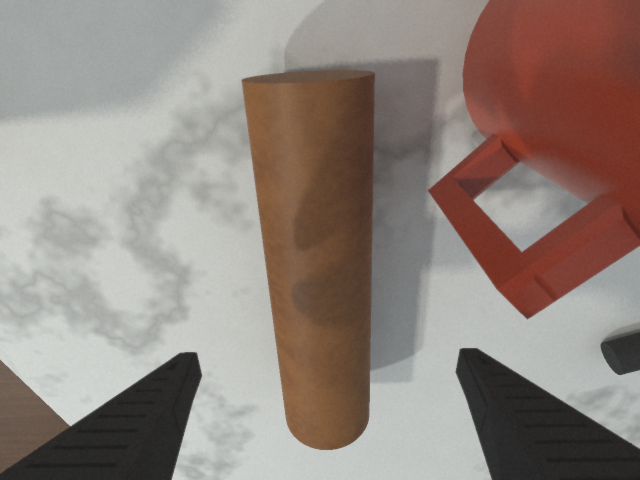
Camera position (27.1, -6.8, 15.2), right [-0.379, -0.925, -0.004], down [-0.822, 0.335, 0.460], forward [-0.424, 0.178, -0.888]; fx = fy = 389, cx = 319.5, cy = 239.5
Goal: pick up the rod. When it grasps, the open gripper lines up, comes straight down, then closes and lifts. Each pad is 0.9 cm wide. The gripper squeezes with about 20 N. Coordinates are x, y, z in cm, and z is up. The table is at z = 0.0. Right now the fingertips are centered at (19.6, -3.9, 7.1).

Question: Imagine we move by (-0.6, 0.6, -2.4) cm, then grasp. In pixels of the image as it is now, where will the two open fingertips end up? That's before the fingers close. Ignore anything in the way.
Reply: (213, 329) and (422, 326)

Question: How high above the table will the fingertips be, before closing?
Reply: 4.7 cm

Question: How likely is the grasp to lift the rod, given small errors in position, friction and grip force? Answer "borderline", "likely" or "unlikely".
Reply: unlikely

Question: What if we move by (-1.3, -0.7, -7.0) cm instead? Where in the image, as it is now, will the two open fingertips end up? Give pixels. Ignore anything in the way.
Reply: (272, 264) and (432, 261)

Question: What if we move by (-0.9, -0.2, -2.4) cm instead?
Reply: (236, 329) and (446, 326)

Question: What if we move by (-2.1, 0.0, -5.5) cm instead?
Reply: (260, 302) and (428, 299)

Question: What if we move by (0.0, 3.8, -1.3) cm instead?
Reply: (110, 366) and (329, 363)
